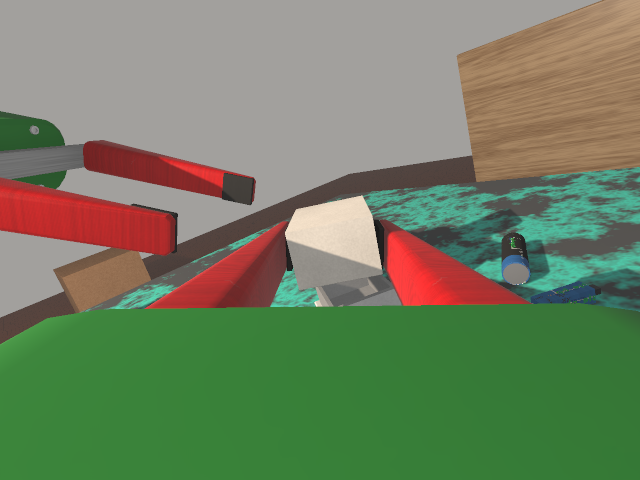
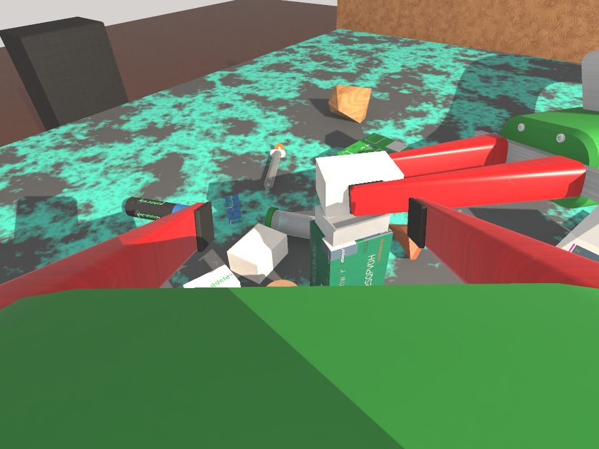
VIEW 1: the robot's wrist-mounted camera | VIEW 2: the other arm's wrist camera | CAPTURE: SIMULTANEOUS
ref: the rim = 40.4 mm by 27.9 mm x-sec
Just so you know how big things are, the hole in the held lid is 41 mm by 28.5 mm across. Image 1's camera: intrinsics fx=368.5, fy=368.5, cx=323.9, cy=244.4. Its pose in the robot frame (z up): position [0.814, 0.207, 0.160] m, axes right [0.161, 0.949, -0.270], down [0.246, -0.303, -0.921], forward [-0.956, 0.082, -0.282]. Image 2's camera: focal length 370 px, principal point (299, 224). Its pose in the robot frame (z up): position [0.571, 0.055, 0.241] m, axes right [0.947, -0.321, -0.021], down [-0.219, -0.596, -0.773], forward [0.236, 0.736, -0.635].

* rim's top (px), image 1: (350, 282)
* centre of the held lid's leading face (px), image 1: (339, 263)
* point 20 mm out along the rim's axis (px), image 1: (338, 241)
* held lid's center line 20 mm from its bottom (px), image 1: (330, 219)
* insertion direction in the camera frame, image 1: [0.27, 0.92, 0.28]
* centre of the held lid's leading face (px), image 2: (355, 199)
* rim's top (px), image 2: (352, 210)
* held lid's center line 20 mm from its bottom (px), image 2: (357, 170)
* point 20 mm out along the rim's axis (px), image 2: (354, 184)
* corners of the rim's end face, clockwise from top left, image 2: (315, 206), (368, 192), (390, 215), (333, 231)
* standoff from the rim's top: 11 mm
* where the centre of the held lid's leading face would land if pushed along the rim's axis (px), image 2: (354, 212)
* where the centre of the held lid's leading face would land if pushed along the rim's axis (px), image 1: (345, 284)
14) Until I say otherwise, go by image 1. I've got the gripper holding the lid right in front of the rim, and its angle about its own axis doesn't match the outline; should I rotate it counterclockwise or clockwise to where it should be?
Rotate it 14° counterclockwise.
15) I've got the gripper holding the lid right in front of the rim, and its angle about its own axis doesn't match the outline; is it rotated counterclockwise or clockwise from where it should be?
It's rotated 14° clockwise from where it should be.
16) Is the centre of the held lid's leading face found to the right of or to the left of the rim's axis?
left
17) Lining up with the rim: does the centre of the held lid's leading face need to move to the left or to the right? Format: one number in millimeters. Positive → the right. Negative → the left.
2
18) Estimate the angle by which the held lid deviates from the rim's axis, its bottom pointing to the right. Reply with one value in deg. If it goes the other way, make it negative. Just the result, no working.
-4
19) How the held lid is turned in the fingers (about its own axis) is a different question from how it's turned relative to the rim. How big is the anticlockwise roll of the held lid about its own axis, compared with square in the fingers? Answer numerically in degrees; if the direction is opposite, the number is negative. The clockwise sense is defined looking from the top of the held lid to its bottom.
0
